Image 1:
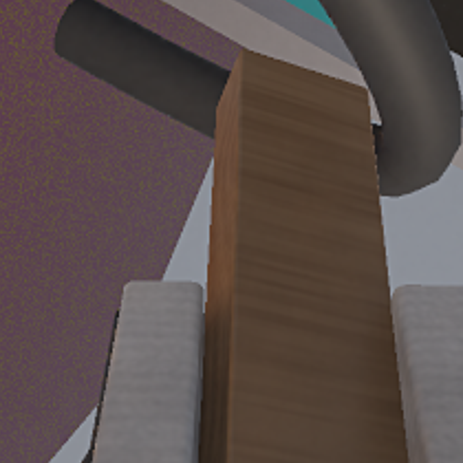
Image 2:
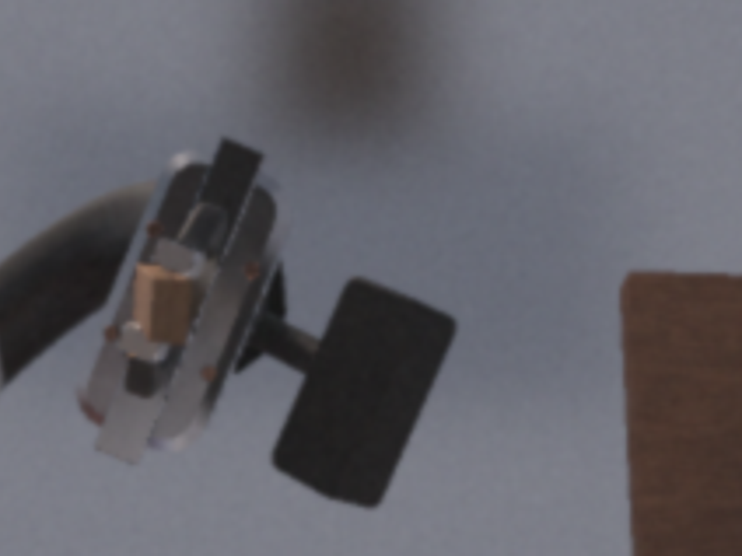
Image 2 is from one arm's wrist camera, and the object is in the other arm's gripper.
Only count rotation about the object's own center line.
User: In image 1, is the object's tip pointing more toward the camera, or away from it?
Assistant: away

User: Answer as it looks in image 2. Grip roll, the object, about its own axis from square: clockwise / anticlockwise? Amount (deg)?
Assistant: anticlockwise, 19°

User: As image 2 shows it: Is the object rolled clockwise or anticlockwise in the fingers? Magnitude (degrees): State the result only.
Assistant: anticlockwise, 19°

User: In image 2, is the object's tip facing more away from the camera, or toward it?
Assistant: toward

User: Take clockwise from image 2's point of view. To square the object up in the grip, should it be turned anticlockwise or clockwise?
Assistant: clockwise

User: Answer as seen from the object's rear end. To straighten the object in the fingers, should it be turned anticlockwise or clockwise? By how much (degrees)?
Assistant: anticlockwise, 19°
